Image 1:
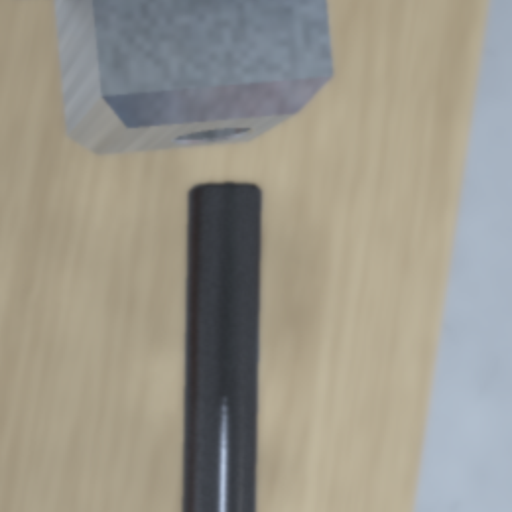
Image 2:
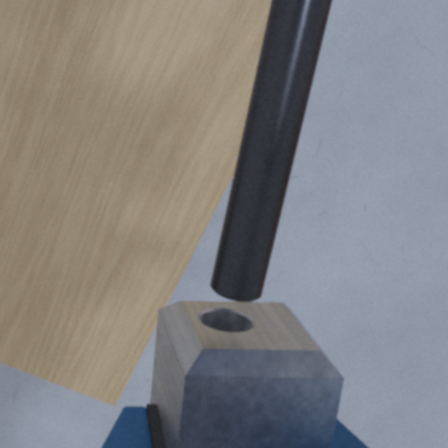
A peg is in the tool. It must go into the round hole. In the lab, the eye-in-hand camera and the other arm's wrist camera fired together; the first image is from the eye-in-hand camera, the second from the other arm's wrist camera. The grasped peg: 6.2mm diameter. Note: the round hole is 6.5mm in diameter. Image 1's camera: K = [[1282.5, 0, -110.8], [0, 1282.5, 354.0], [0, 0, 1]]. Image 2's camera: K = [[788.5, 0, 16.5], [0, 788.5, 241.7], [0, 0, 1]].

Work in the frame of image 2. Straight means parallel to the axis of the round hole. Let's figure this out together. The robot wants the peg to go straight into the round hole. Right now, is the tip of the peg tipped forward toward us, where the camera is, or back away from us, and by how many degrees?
Forward toward us, 3 degrees.
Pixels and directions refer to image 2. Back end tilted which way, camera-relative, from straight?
Away from the camera.
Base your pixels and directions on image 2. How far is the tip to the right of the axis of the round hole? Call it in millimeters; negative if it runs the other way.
+1
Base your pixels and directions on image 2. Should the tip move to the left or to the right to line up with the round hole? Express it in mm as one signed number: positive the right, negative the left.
-1
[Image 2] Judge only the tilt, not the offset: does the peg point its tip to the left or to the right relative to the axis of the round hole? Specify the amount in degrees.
Left, 5°
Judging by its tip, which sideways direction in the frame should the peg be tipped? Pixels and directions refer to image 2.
Right
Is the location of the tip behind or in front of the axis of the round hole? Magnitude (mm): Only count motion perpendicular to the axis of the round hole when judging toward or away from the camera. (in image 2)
In front, 2 mm
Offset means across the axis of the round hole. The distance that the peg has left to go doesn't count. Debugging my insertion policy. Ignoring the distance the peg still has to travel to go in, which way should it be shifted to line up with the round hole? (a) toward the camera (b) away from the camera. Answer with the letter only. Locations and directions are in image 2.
b
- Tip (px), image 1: (224,185)
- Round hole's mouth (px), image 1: (213,135)
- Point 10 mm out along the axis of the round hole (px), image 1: (223,250)
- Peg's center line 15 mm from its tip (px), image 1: (221,361)
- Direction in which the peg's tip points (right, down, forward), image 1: [0.01, -1.00, -0.02]
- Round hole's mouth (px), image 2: (226,319)
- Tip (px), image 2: (234,293)
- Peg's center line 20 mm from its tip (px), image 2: (271,132)
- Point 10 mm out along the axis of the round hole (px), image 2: (235,245)
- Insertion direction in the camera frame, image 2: [-0.02, 0.94, 0.34]
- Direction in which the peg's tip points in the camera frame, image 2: [-0.12, 0.94, 0.32]
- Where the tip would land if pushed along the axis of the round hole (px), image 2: (230,327)
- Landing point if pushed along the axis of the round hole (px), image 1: (219,131)
